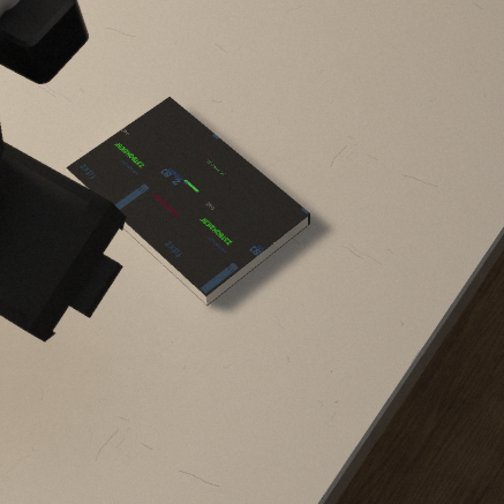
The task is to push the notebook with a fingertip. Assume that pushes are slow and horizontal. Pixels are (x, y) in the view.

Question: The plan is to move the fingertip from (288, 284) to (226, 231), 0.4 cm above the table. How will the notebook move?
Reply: It slides along with almost no turn.
